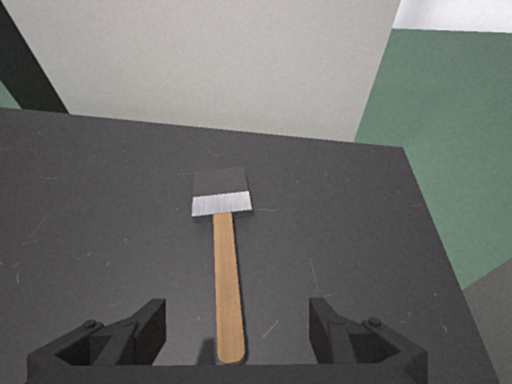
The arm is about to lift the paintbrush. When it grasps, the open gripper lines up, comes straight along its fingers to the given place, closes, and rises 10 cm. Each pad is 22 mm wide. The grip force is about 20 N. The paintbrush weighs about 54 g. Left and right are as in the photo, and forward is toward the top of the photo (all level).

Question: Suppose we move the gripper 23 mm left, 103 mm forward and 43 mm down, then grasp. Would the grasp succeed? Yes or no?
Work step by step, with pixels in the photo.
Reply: Open fingertips: (183, 215) and (261, 215)
Their height above the table: 23 mm
Way in: clear.
Between the pads: nothing. They close 4 mm short of it.
Answer: No
